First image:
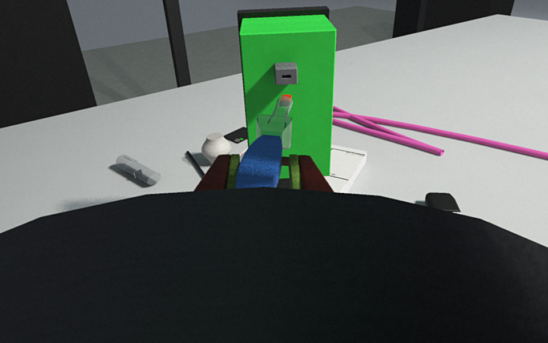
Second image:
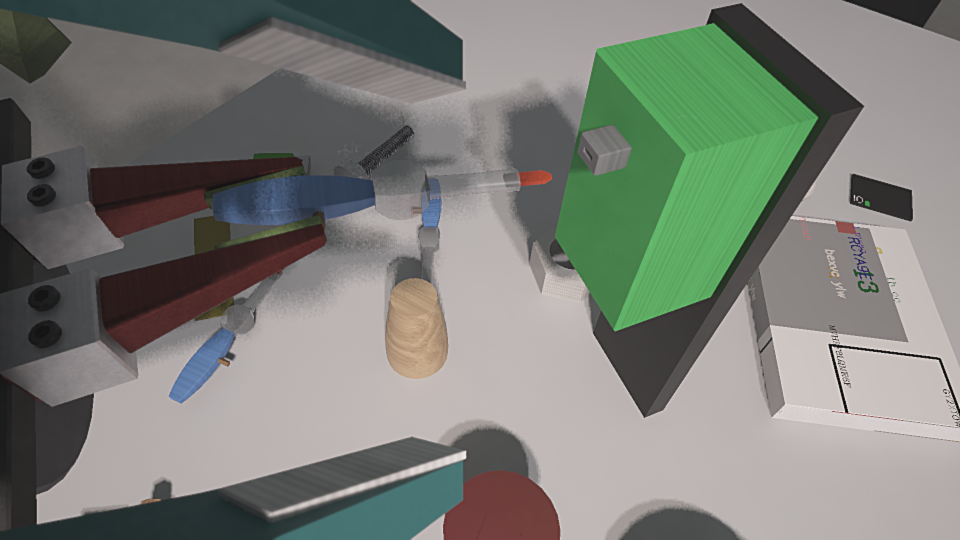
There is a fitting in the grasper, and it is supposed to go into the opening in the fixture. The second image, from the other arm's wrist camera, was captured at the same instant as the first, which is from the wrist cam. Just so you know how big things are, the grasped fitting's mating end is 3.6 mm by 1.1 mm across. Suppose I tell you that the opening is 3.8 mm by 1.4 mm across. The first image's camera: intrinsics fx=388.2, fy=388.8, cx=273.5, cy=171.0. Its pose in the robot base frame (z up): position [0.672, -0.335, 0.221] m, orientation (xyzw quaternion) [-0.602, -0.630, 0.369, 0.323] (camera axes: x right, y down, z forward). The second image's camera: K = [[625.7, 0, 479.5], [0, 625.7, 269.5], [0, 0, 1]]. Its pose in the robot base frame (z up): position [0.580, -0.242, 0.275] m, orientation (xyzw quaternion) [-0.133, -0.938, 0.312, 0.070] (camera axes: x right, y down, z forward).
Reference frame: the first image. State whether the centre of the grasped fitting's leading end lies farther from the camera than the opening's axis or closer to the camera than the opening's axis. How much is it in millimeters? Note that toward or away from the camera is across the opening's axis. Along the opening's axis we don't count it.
4.4 mm farther

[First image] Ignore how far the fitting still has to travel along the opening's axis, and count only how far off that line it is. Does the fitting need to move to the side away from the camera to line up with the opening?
No

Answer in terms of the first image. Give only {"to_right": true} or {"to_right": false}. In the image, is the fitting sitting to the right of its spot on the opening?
{"to_right": false}

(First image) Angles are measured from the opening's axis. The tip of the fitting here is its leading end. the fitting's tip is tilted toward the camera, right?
no

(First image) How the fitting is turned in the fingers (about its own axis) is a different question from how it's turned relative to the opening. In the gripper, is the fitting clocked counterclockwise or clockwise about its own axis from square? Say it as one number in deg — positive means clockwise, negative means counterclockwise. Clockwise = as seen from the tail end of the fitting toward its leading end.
0
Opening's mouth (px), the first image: [286, 76]
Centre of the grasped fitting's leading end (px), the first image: [287, 95]
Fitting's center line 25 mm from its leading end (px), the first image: [279, 117]
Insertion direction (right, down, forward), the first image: [-0.04, -0.52, 0.85]
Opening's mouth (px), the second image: [587, 154]
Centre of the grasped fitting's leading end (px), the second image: [551, 176]
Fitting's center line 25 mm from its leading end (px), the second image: [451, 185]
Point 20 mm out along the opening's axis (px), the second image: [513, 174]
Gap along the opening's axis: 9.2 mm
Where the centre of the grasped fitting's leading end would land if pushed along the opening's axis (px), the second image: [583, 167]
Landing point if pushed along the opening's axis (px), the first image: [286, 87]

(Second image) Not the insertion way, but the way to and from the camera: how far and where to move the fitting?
3.5 mm closer to the camera

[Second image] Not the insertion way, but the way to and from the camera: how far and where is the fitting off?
3.5 mm too far from the camera
